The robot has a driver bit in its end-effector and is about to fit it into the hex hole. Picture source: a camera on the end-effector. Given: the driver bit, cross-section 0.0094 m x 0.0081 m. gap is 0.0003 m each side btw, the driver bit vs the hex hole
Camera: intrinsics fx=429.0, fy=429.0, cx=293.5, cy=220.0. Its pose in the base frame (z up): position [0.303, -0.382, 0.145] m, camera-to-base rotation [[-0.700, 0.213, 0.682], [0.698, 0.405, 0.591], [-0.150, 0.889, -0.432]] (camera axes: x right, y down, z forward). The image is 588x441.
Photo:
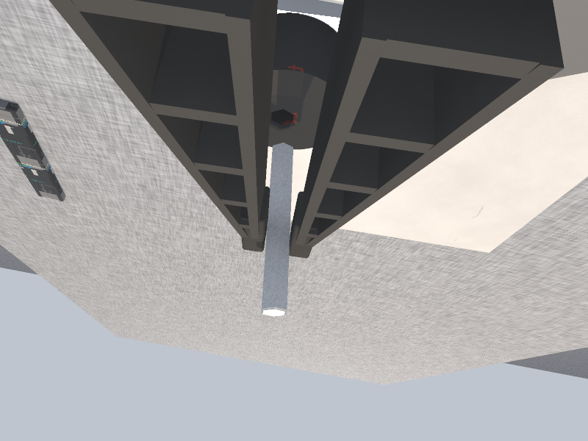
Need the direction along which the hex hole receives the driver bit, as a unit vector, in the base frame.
[0.05, -0.06, -1.00]
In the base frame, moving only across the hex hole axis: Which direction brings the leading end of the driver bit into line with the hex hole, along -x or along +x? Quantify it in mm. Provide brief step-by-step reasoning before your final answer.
Move right ≈ -1.4 mm, along [-0.64, 0.77, -0.07]
Move to the far side ≈ -4.5 mm, along [0.77, 0.64, 0.00]
x: -1.4 × -0.64 + -4.5 × 0.77 = -2.6 mm
Answer: 2.6 mm -x
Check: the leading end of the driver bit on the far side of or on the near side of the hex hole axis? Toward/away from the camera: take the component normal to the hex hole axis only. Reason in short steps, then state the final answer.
Tip at [282, 148], hex hole at [282, 119]
Gap along the axis ≈ 10.9 mm
Pushed straight in, it lands at [285, 126]
Its miss has a component of 7.0 px to the far side
Scale that way ≈ 1.58 px/mm
Offset = 7.0 / 1.58 = 4.4 mm
Answer: Far side
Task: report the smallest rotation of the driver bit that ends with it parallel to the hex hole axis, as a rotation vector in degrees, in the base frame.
[0, 4, 0]
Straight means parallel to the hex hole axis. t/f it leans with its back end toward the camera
true
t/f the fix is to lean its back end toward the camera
false
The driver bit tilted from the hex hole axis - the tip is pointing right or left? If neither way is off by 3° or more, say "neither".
neither
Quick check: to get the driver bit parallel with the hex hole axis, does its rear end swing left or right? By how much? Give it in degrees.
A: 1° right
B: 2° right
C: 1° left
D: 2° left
D
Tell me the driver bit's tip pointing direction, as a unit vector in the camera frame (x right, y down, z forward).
[0.03, -0.88, 0.47]
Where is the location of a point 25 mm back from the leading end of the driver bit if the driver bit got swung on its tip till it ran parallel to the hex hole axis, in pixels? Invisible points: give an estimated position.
[276, 204]
